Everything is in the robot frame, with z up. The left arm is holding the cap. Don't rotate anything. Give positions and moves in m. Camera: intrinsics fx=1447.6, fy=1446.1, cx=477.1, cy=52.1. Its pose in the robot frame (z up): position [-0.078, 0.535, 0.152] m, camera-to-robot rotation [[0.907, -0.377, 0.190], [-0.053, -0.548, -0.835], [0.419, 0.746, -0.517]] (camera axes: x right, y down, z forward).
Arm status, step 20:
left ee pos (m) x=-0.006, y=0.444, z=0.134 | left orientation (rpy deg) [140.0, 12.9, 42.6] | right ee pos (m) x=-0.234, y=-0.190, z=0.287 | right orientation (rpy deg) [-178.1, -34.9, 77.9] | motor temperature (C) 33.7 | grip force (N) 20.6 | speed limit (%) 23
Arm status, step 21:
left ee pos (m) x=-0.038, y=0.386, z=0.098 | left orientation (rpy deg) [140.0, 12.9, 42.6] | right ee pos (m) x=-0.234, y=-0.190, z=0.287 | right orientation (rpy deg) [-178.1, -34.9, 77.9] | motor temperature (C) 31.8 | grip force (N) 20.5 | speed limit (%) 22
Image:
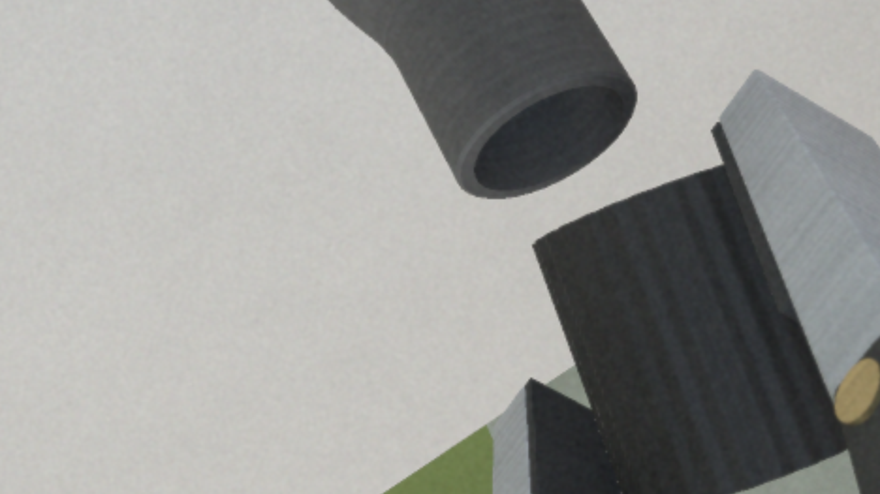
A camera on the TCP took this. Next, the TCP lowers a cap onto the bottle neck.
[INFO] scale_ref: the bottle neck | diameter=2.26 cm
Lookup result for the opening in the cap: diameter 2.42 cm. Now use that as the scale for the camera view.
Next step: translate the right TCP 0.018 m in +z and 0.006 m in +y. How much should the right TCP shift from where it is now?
x=0.000, y=0.006, z=0.018
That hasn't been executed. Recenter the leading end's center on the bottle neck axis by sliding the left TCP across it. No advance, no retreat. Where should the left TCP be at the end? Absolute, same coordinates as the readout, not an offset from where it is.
x=-0.045, y=0.387, z=0.098
